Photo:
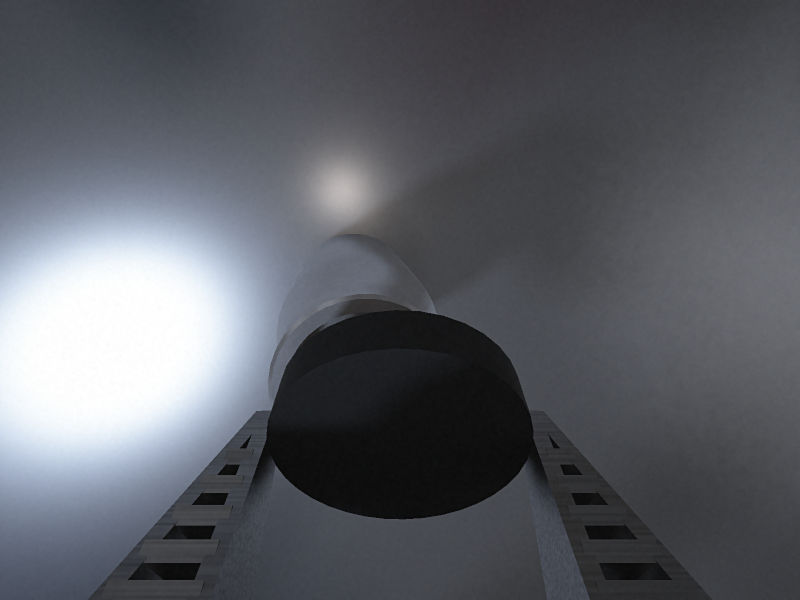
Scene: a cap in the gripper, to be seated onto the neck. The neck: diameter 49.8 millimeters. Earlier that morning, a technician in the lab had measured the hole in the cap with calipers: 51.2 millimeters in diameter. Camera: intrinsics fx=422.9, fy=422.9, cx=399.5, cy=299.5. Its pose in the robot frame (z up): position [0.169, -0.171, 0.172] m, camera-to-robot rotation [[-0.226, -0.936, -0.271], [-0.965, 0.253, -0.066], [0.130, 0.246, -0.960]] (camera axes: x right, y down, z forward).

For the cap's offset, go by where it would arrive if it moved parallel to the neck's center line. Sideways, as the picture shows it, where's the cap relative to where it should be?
Too far right
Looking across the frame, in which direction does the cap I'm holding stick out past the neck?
To the right.
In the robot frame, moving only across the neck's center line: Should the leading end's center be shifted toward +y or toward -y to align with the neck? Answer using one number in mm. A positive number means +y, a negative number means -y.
+7
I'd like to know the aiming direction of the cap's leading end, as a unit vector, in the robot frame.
[0.30, -0.20, -0.93]
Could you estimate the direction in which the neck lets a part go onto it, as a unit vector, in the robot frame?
[0.00, 0.00, -1.00]
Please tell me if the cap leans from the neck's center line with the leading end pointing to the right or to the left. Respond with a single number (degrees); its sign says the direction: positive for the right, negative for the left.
+10
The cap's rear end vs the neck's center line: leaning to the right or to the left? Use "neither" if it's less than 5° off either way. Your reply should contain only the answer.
left
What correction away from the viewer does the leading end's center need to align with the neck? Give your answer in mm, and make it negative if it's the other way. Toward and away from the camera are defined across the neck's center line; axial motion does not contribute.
0
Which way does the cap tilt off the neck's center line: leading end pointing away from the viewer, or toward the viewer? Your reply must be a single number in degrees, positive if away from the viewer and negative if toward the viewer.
-19
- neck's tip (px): (365,387)
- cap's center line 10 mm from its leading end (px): (399,442)
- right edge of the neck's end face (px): (453,368)
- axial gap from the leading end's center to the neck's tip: 14 mm
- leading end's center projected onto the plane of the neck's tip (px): (393,380)
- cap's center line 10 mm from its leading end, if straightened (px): (406,429)
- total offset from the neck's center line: 7 mm
